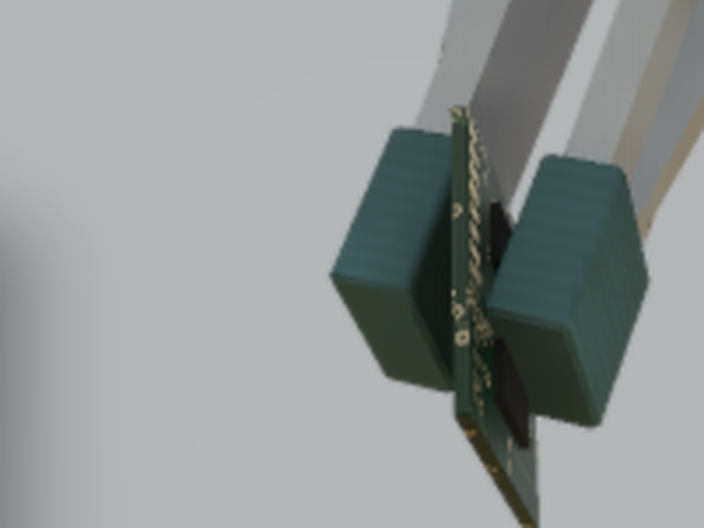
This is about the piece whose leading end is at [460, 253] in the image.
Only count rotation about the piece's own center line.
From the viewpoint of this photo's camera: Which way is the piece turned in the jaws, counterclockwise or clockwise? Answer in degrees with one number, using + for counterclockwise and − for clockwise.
20
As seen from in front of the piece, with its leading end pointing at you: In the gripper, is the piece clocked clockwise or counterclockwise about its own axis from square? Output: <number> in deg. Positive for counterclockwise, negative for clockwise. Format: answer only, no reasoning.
20
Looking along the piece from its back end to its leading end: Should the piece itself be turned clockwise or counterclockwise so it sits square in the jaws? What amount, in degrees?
Counterclockwise, 20°
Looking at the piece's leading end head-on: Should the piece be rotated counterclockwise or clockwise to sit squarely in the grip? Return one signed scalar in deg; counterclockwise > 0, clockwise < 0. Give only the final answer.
-20
